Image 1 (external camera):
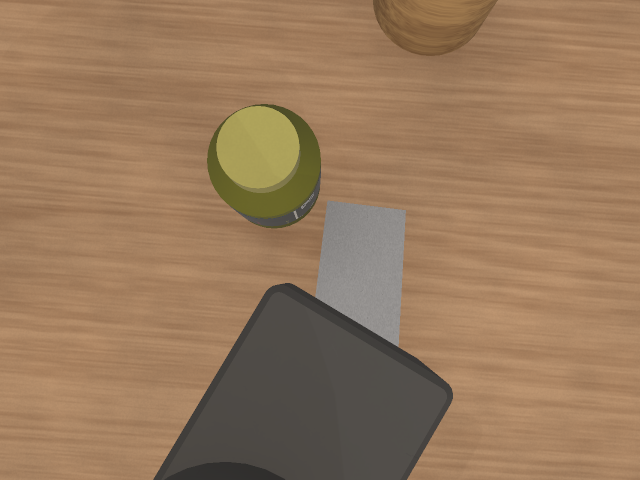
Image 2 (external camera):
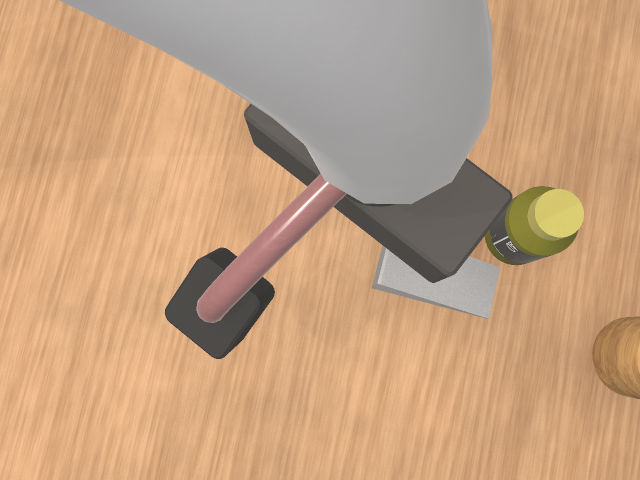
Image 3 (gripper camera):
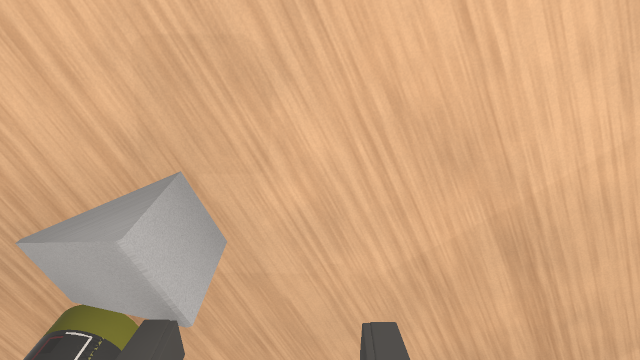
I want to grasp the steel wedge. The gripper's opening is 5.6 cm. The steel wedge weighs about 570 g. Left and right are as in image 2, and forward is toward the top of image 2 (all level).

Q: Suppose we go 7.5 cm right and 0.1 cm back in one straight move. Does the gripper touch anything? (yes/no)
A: yes
